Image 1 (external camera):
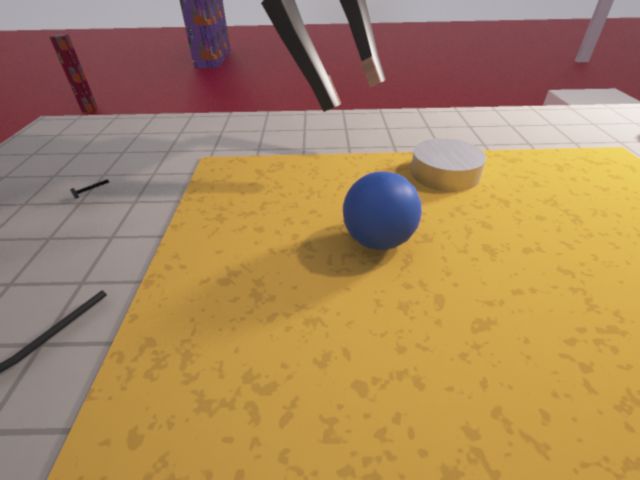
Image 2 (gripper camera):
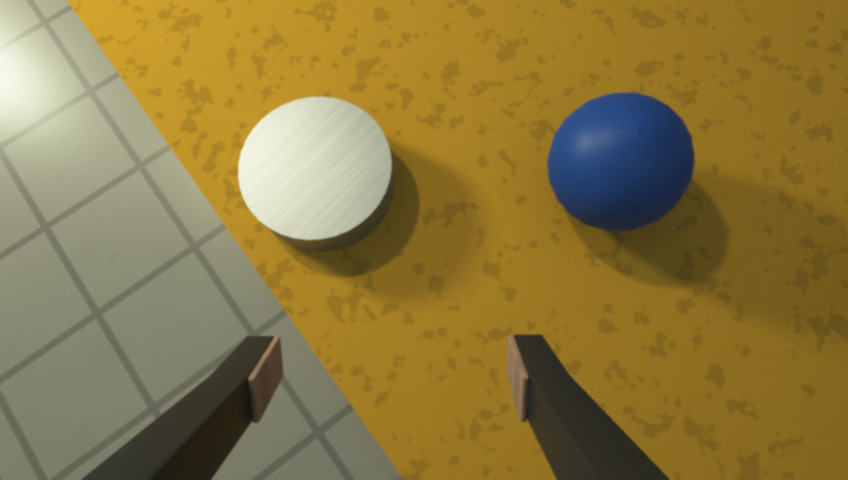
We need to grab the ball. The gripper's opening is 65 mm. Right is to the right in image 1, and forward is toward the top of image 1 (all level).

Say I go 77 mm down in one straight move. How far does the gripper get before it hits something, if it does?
About 67 mm
